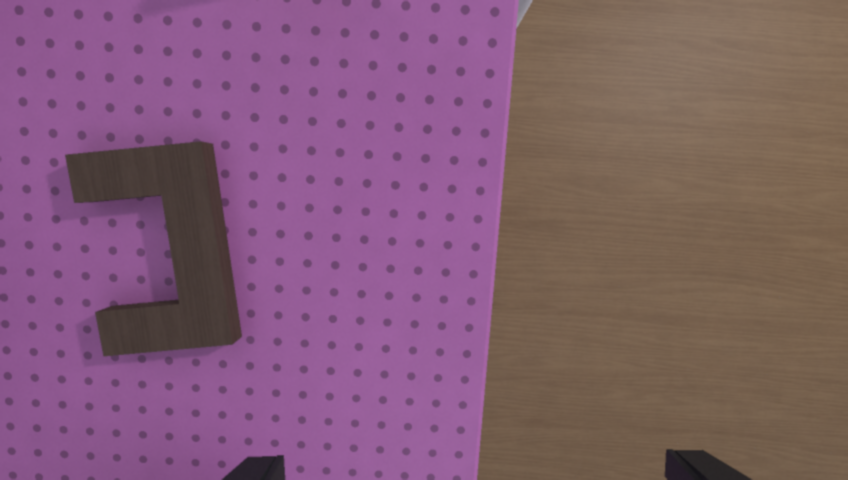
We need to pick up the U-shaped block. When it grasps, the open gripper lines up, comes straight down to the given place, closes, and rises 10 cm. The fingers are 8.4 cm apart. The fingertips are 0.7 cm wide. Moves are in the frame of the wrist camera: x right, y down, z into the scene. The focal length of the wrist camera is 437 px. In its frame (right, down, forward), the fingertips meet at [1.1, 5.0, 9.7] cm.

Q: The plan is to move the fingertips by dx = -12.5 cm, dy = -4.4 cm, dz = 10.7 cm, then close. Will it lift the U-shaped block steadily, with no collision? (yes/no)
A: yes

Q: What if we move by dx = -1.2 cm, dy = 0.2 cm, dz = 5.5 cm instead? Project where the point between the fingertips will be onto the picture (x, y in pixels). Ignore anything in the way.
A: [420, 388]

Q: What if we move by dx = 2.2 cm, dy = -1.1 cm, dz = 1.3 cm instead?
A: [555, 394]

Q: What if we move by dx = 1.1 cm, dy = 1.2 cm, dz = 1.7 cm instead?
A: [508, 475]

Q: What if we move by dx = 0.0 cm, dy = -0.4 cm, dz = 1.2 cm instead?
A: [467, 423]

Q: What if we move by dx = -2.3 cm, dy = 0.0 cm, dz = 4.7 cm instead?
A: [387, 391]
